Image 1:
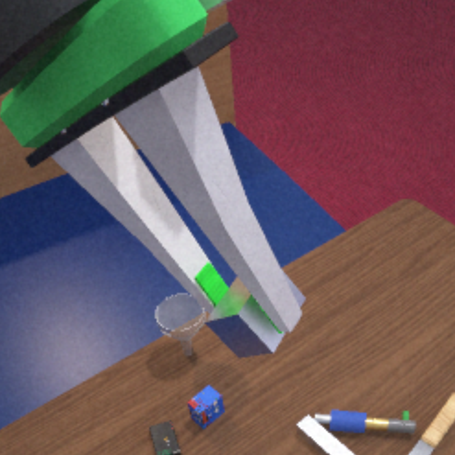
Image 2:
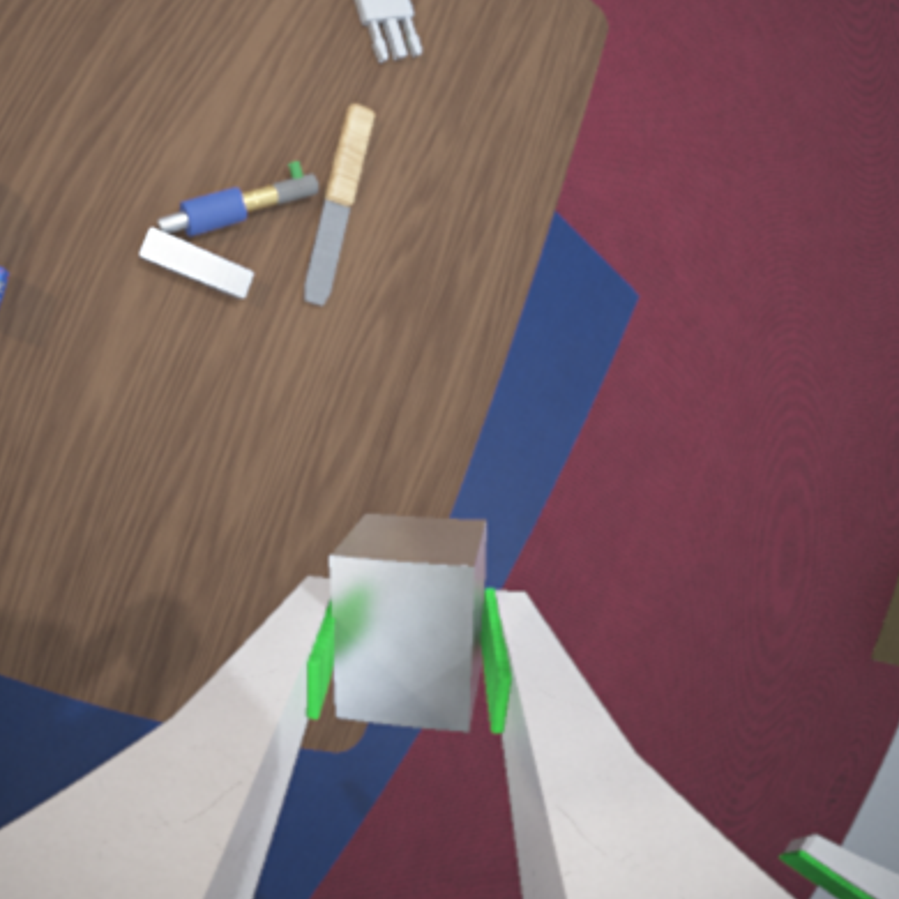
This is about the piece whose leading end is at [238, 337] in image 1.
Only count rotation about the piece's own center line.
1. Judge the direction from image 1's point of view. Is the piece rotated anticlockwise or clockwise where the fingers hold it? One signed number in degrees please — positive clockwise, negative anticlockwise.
-9

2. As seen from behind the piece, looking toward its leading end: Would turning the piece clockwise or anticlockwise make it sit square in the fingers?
Anticlockwise

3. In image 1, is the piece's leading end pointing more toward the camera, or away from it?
Toward

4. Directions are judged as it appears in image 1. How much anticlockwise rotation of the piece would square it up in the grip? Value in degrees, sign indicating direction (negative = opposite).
-9

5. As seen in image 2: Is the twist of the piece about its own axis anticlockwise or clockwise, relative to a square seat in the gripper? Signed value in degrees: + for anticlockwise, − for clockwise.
-9
